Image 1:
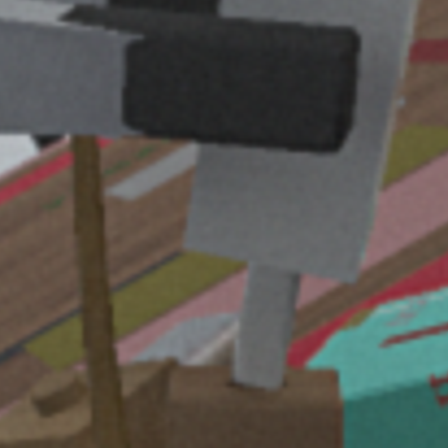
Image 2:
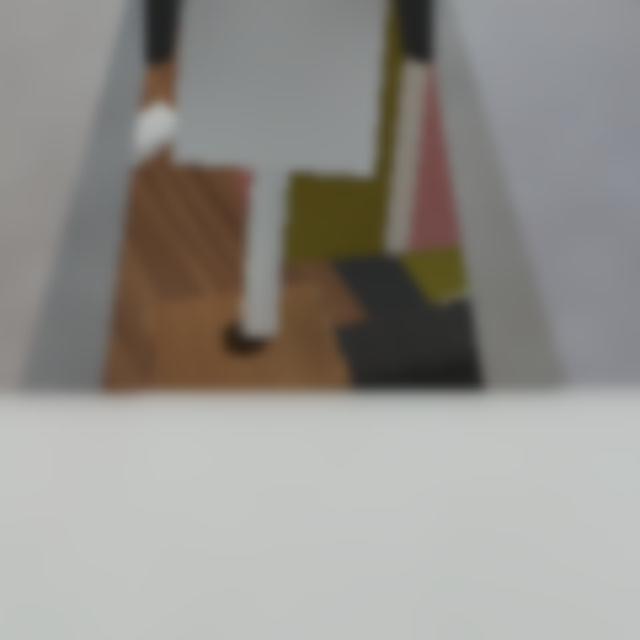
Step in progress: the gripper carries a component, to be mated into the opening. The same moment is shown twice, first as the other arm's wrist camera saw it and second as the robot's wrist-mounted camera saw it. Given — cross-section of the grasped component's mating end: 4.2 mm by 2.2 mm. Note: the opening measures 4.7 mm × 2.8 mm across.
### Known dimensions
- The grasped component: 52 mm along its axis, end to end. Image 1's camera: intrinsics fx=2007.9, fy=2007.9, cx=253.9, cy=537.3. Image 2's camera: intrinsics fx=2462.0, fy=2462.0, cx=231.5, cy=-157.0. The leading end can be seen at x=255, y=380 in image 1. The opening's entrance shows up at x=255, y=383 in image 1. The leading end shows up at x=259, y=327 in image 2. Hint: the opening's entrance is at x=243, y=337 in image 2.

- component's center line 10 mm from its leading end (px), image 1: x=276, y=262
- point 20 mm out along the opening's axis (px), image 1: x=255, y=125
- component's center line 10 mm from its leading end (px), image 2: x=270, y=175
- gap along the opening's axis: 0.5 mm
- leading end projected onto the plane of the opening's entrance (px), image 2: x=259, y=334
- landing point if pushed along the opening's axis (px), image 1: x=255, y=386
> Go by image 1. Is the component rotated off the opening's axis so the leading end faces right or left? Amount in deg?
9° left
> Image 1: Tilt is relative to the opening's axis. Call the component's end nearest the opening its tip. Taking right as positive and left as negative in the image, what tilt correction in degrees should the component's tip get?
9°
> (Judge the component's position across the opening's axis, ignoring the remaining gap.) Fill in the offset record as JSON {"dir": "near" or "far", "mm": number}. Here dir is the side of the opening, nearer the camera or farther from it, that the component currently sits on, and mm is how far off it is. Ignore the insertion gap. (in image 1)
{"dir": "near", "mm": 1.1}
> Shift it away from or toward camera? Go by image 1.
Away
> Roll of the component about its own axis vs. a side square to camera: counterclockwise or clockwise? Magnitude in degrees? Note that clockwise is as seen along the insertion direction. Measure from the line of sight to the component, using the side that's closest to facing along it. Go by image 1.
Hard to tell from this view: probably between 12° clockwise and 26° counterclockwise. I'd look again from closer, or from another side.
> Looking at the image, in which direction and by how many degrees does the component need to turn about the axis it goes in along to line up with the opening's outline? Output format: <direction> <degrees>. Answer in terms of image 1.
counterclockwise 8
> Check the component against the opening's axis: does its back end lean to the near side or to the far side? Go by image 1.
near side
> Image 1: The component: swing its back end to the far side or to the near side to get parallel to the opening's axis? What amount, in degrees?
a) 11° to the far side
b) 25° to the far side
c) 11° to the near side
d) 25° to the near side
a
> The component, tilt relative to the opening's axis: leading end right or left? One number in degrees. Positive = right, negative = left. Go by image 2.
-10
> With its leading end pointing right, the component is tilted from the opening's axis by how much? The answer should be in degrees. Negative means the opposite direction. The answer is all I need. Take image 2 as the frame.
-10
